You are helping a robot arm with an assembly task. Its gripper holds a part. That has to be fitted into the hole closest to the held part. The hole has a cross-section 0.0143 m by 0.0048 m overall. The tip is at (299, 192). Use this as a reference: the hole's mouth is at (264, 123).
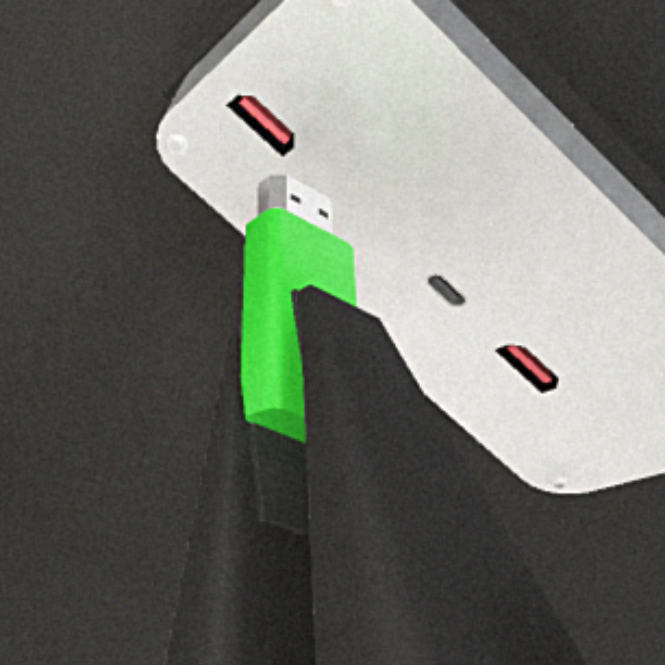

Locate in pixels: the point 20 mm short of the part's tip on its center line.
(300, 293)
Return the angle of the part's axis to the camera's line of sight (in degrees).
52
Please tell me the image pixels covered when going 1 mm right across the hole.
5.7
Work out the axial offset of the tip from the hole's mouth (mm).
11
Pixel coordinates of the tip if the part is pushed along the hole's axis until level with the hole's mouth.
(306, 159)
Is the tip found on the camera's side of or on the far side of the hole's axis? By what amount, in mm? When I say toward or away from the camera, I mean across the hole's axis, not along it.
5 mm to the far side
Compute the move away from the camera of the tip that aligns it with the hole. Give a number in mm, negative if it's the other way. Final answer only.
-5
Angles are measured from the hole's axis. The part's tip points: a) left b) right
a
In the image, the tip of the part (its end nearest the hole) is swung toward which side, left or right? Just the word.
left
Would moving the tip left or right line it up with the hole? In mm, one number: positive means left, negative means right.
9
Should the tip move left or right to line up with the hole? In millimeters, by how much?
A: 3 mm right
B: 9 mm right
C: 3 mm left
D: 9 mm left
D
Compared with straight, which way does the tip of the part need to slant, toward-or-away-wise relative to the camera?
Away from the camera
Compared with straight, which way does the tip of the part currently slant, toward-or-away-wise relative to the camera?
Toward the camera
